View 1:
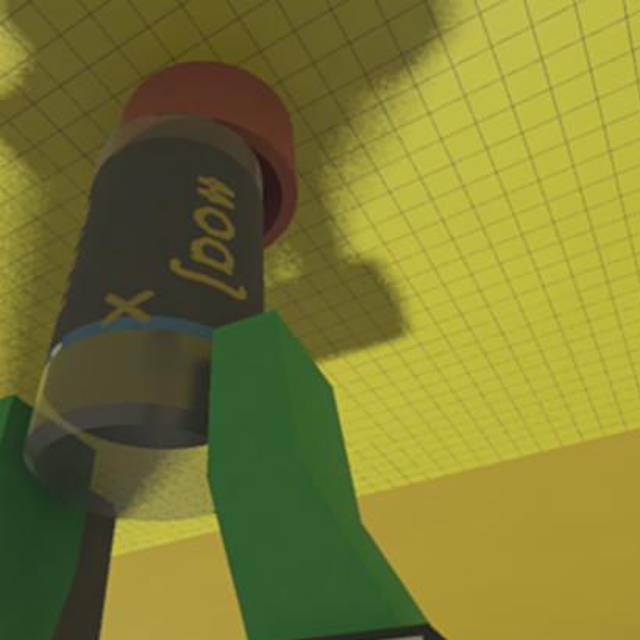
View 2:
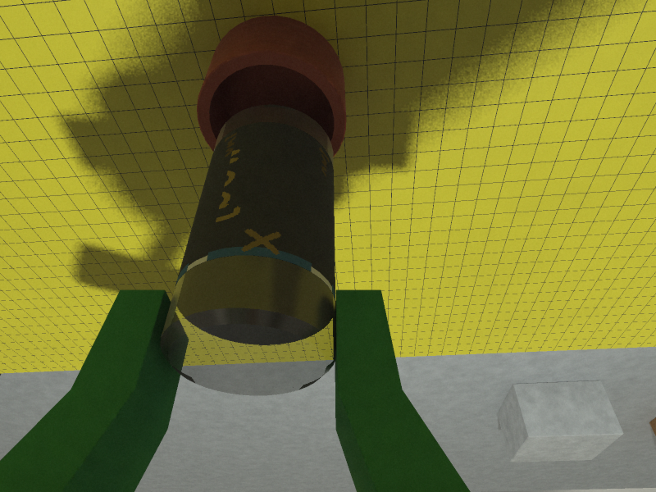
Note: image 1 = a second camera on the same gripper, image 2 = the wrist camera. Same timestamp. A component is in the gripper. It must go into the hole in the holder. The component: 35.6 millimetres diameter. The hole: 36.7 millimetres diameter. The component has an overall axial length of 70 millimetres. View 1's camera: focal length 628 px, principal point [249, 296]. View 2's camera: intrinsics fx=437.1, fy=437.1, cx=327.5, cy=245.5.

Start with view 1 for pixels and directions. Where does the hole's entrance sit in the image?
[203, 199]
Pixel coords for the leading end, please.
[180, 177]
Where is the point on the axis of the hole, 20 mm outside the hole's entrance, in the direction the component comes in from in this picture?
[198, 261]
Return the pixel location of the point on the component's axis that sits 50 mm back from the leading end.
[159, 365]
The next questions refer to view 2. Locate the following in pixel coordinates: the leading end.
[275, 153]
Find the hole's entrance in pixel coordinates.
[272, 124]
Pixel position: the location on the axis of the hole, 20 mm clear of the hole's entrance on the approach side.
[266, 167]
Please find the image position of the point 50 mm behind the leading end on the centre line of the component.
[259, 284]
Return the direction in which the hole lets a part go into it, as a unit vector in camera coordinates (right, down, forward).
[0.00, -0.75, 0.66]
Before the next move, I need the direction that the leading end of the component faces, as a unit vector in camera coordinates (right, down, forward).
[0.00, -0.75, 0.66]
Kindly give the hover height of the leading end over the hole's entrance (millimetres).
1.9 mm
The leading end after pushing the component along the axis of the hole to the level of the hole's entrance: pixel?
[276, 149]
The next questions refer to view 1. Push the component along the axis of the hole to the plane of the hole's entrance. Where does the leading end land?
[181, 172]
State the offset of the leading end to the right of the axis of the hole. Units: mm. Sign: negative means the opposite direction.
-5.4
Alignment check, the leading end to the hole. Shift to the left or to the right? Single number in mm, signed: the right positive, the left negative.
5.4
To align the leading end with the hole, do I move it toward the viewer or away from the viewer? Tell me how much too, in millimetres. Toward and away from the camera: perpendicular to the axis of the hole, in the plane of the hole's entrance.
away, 7.0 mm
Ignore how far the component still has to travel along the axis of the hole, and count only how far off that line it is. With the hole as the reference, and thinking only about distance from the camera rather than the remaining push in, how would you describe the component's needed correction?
Further from the camera
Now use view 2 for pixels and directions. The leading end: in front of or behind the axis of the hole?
behind
